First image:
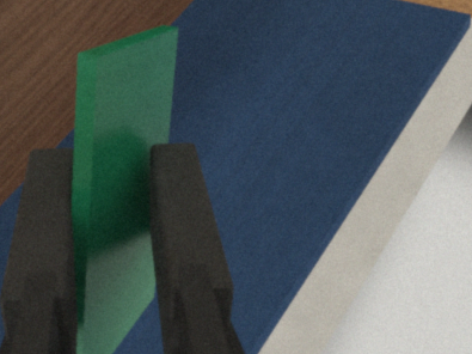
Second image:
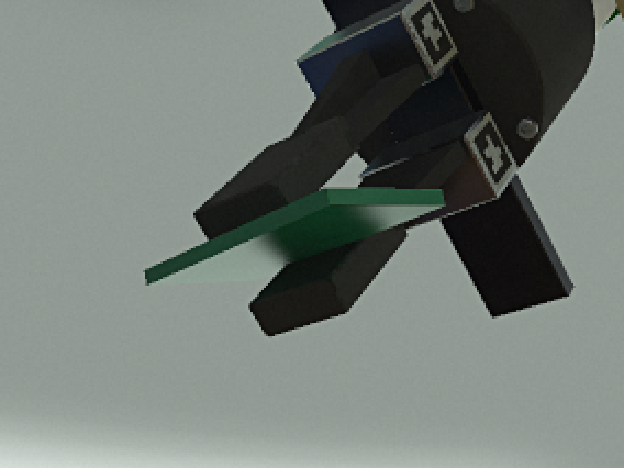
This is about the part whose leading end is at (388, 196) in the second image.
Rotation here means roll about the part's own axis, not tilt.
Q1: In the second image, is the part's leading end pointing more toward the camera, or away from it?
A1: toward
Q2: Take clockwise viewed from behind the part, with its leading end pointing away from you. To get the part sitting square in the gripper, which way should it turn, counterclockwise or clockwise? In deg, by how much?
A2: 30 degrees clockwise
